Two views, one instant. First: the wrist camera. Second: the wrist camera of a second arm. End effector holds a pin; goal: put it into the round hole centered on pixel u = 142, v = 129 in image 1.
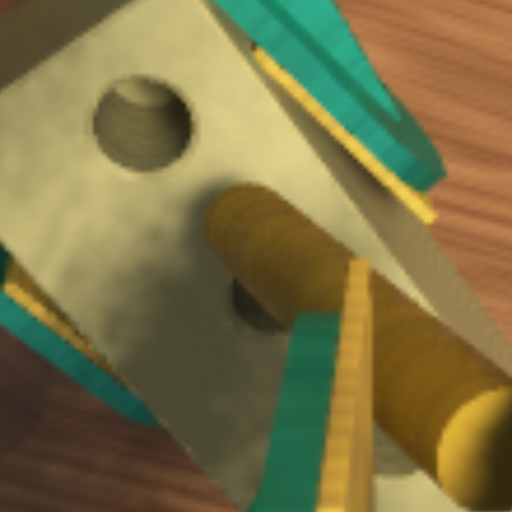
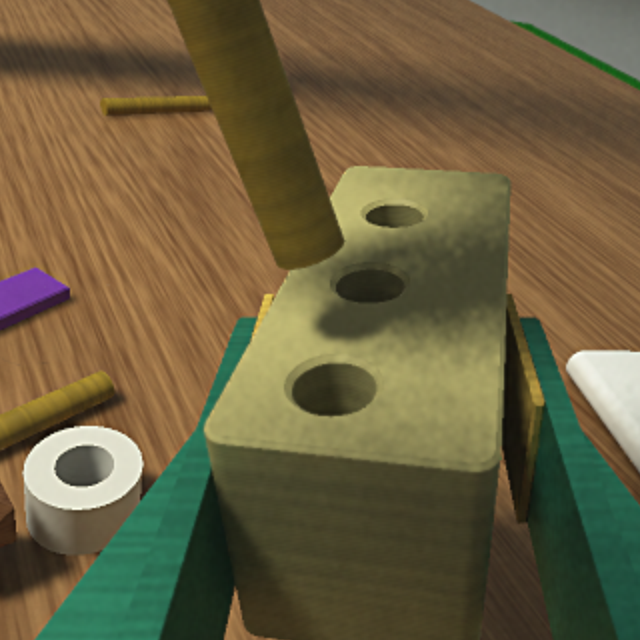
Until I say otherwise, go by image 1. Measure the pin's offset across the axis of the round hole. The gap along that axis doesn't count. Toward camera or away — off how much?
5.4 mm away from the camera.
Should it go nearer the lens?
Yes
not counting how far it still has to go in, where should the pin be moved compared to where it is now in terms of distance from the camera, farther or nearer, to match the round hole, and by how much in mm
nearer, 5.4 mm
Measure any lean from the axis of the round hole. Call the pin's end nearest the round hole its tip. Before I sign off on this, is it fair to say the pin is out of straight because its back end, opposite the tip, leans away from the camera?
No
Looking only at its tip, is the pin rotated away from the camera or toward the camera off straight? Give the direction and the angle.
Away from the camera, 9°
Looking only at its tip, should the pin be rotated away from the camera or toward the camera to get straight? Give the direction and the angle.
Toward the camera, 9°
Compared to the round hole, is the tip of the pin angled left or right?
Left.
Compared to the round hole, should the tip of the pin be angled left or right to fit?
Right.
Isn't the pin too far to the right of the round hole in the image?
Yes
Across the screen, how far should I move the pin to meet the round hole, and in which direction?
9.9 mm to the left
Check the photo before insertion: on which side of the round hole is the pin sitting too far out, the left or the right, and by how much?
The right, 9.9 mm
